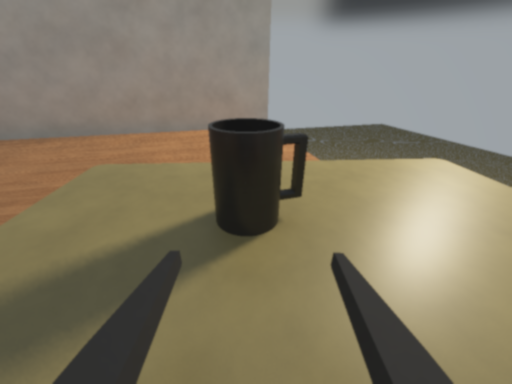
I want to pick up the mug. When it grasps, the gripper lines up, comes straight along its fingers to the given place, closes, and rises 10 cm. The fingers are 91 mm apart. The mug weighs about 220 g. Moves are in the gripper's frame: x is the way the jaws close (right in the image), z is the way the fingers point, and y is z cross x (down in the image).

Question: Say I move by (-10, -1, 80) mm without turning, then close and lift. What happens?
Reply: It slips out as the fingers close.

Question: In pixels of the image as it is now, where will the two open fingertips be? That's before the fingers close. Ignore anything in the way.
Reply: (196, 193) and (296, 194)

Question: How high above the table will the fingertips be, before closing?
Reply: 46 mm
